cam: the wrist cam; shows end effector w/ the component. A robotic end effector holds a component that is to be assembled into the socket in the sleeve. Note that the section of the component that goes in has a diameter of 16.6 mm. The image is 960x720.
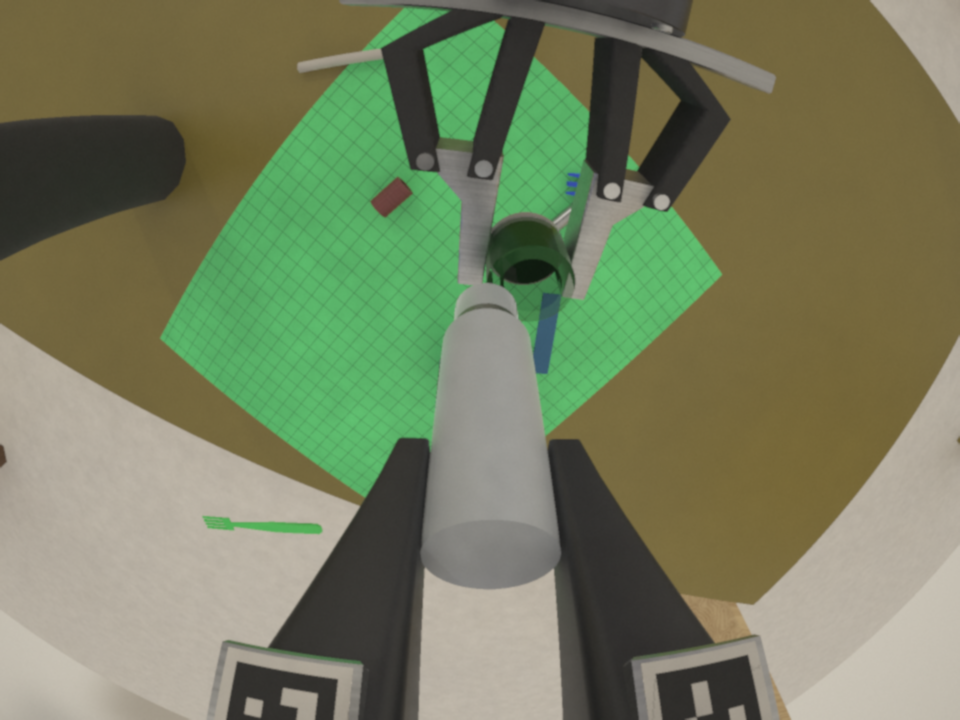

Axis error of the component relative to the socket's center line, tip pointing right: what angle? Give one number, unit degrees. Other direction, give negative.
-0.4

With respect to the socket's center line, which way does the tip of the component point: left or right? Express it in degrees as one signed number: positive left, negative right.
0.4

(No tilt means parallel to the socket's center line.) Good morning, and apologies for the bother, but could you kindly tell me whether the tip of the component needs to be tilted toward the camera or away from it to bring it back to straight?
Toward

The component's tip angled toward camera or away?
away

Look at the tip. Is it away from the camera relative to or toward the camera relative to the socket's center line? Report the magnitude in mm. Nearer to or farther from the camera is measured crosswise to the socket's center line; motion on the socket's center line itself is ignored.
away, 3.0 mm

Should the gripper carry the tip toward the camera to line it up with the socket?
yes

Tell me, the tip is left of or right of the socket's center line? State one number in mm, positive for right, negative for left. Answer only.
-12.9

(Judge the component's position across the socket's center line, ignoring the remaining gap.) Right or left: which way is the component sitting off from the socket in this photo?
left

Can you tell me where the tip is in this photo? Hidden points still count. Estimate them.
(485, 309)

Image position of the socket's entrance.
(531, 286)

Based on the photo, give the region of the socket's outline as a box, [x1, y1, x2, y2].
[500, 258, 562, 311]

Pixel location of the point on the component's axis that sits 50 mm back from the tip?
(488, 444)

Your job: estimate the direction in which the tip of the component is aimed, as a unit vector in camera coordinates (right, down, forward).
[0.00, -0.58, 0.81]

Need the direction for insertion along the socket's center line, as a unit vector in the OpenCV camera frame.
[0.00, -0.65, 0.76]

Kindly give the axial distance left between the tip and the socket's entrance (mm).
4.7 mm
